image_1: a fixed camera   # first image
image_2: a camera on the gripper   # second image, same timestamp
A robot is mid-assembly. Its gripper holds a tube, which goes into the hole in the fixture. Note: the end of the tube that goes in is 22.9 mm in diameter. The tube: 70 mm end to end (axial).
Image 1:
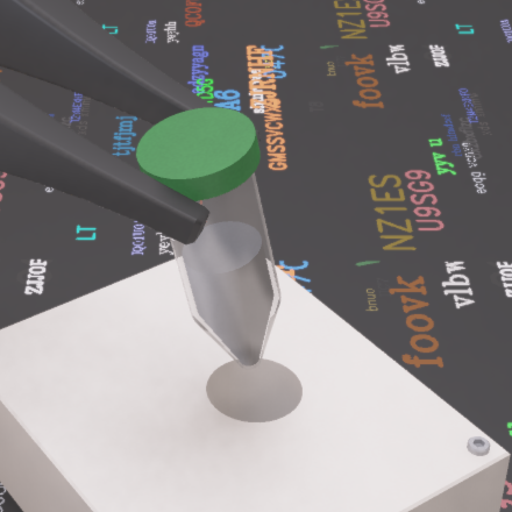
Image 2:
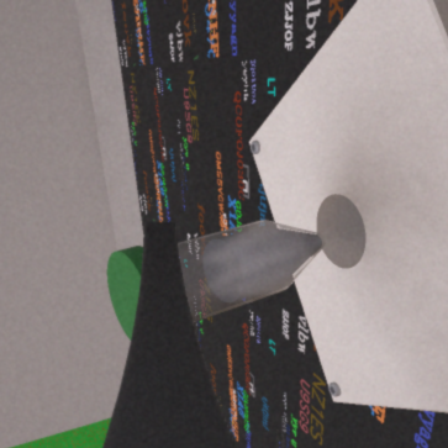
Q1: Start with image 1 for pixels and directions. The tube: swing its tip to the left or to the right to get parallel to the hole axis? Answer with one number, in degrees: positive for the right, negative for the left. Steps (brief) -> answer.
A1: Tip at (250, 361)
50 mm back along its center line: (212, 210)
If it were straight, that would be at (256, 200)
The difference has a component of 43.2 px to the left
At about 4.26 px/mm, that's 43.2 / 4.26 = 10.1 mm
Its rear end leans asin(10.1 / 50) = 12° that way, so its tip points to the right
Answer: -12

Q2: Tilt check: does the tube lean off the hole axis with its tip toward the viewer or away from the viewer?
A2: away

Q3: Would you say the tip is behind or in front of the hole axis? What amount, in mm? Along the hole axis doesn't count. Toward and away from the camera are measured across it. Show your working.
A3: Image 1: tip at (250, 361), hole at (254, 389)
Image 2: tip at (318, 241), hole at (339, 231)
Let g be the gap along the axis, d the offset away from image 1's camera, and s the offset to the right in image 1
s ≈ -1.3 mm
In image 1 it looks 7.0 mm out along the axis: 0.74 g + 0.67 d = 7.0
In image 2 it looks 1.3 mm across the axis (down is positive): 0.87 d - 0.49 s = 1.3
Solving: g = 8.8 mm, d = 0.8 mm
Answer: behind, 0.8 mm
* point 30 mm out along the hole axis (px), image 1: (257, 298)
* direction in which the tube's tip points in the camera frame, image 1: [0.23, 0.78, 0.59]
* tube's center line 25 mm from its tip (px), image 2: (257, 259)
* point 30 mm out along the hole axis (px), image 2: (256, 252)
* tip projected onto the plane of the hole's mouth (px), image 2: (341, 235)
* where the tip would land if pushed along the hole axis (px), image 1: (249, 386)
